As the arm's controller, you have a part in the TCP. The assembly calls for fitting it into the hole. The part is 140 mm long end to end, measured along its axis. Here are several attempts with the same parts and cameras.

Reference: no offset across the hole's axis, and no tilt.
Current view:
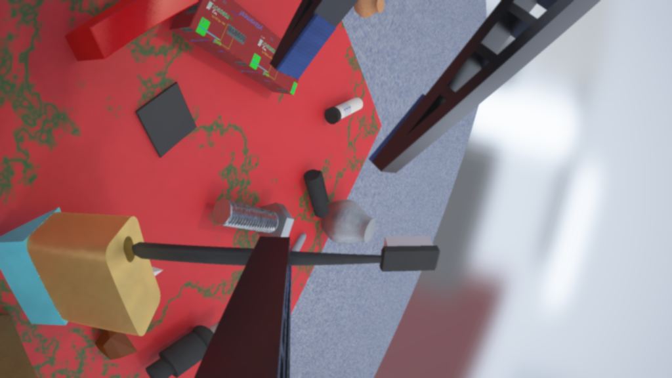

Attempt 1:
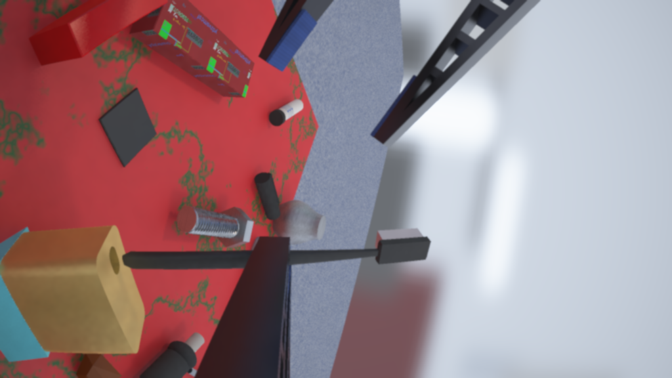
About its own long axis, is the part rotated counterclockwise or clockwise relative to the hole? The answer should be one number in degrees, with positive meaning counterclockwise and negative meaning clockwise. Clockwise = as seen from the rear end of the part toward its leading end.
2
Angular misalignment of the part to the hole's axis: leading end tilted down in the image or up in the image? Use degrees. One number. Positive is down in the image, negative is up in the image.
-4
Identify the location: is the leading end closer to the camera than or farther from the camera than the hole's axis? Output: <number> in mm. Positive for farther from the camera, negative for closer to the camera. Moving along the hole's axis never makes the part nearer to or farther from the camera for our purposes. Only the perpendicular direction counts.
-0.1
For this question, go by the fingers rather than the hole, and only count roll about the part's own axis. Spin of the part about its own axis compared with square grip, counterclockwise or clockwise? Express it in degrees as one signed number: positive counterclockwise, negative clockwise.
0

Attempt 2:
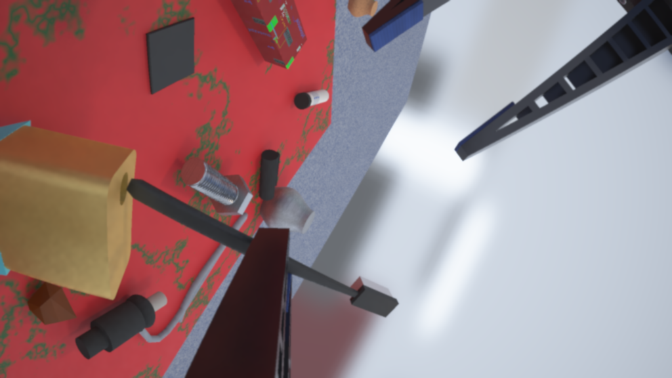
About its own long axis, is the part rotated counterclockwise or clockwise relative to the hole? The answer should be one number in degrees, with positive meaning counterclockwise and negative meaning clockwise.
-3
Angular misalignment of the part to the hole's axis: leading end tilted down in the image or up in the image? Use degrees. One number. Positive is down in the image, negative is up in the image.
-16
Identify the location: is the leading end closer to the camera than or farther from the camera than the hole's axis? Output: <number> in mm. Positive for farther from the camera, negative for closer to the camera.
2.6
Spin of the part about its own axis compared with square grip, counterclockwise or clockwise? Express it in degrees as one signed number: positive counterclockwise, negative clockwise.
-1

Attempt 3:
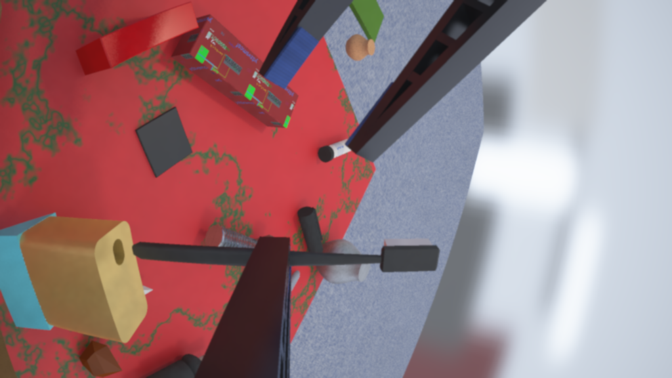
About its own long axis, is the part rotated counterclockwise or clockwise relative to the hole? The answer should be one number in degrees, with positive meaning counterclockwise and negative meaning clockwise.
0
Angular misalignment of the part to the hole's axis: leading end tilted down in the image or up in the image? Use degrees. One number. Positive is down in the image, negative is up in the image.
0
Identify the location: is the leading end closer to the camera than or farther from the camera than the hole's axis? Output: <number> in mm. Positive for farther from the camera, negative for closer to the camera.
-0.7
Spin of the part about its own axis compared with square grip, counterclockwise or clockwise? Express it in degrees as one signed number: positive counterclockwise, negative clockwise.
-10

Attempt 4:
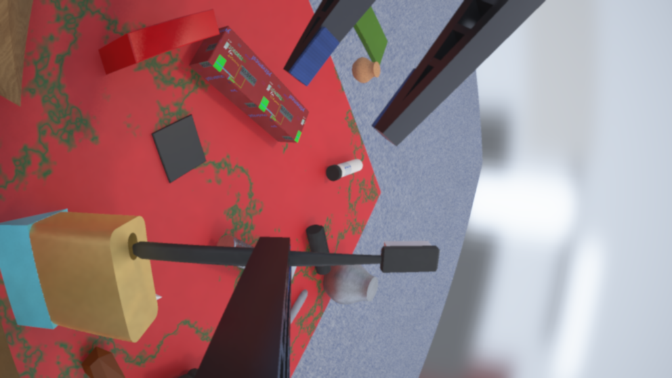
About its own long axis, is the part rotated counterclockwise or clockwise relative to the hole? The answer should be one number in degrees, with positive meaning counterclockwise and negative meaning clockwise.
0
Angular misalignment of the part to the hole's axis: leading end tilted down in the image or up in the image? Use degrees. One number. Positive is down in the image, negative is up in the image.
0
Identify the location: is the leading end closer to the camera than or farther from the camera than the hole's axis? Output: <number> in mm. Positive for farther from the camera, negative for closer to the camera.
0.6
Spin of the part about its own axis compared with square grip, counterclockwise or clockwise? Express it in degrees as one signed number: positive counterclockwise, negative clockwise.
-16

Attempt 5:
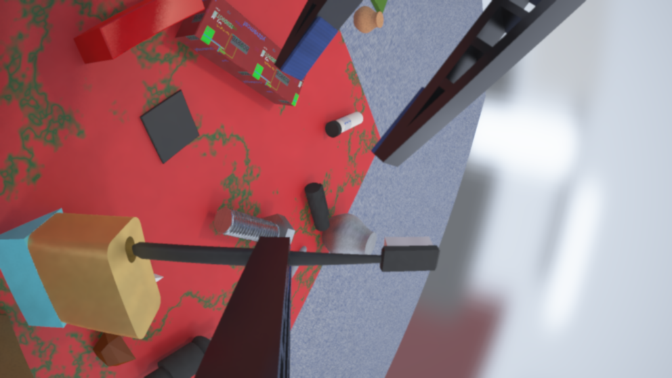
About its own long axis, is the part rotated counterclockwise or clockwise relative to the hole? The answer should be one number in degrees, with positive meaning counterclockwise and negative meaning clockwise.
0
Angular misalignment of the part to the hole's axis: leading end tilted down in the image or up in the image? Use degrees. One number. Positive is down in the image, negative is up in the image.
0
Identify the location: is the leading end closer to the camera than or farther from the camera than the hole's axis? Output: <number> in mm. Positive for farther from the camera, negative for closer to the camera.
0.2
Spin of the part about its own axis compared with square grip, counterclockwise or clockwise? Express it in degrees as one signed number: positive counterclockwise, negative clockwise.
-4

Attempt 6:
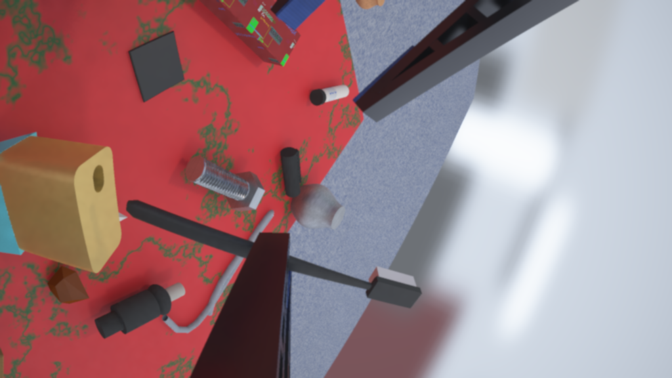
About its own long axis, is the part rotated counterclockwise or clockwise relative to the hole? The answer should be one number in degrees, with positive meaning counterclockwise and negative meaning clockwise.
0
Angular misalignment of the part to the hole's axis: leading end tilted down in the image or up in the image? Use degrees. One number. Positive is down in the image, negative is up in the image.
-10
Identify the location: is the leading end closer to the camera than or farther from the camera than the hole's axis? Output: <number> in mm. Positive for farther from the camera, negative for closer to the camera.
-5.5
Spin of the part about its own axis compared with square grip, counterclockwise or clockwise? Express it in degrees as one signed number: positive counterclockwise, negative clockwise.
0

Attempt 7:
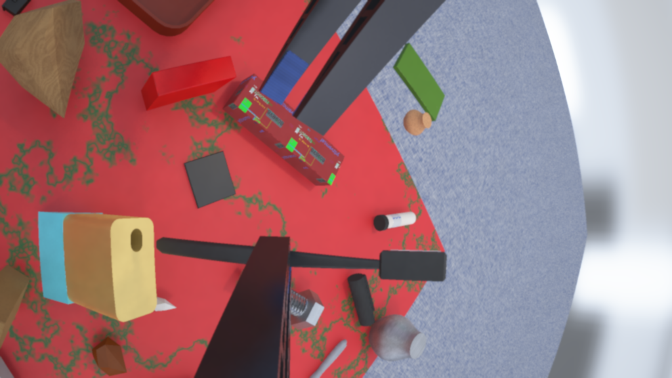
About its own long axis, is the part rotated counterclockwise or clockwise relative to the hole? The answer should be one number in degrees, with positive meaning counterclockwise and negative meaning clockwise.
0
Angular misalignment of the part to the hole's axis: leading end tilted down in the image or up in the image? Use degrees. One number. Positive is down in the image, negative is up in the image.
0
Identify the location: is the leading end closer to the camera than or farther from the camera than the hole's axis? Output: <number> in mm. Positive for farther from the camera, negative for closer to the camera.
-1.9
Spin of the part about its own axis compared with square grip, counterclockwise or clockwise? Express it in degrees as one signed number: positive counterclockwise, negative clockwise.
-27
